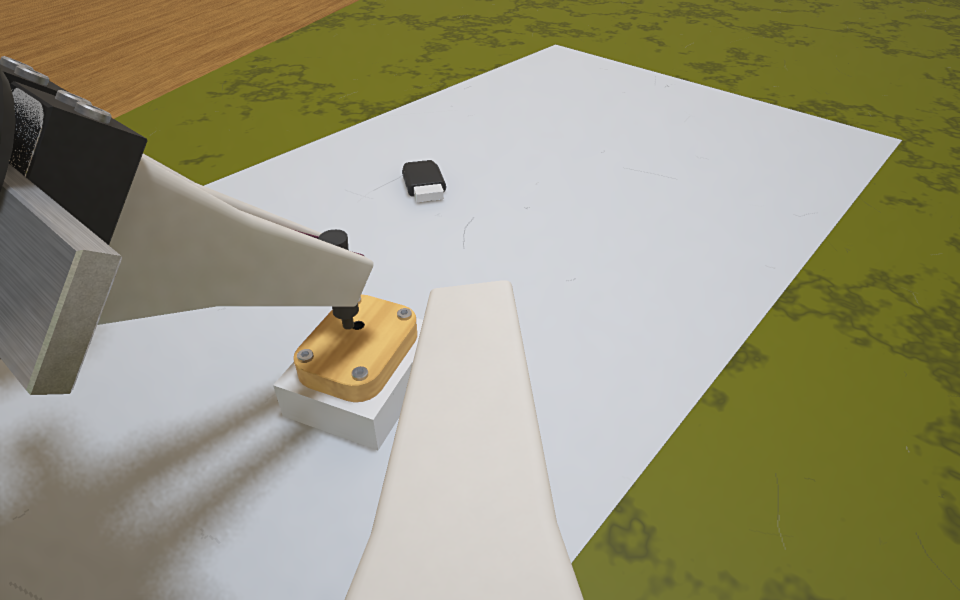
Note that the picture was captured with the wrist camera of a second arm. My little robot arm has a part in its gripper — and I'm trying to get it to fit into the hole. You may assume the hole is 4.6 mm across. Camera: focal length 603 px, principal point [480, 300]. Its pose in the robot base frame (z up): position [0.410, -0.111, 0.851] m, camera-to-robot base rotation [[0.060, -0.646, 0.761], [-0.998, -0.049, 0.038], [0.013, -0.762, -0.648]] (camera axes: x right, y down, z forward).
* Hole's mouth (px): [358, 325]
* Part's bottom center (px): [348, 326]
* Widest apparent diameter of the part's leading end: 12 px
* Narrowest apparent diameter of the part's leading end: 8 px
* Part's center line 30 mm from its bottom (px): [336, 259]
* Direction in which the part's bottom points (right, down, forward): [-0.01, 0.76, 0.65]
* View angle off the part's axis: 48 degrees
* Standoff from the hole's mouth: 1.8 mm
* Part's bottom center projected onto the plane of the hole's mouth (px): [349, 329]

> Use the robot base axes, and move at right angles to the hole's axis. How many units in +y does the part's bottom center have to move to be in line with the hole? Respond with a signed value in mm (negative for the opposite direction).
-2.7

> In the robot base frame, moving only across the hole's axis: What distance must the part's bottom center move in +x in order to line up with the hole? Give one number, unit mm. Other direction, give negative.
2.5

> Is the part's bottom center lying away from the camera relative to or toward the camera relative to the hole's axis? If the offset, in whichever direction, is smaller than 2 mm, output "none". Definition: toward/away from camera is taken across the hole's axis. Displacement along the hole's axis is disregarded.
none

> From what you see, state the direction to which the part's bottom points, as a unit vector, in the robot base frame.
[0.00, 0.00, -1.00]

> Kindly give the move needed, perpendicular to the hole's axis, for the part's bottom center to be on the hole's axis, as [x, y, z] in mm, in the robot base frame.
[2.5, -2.7, 0.0]
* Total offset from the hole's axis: 3.7 mm
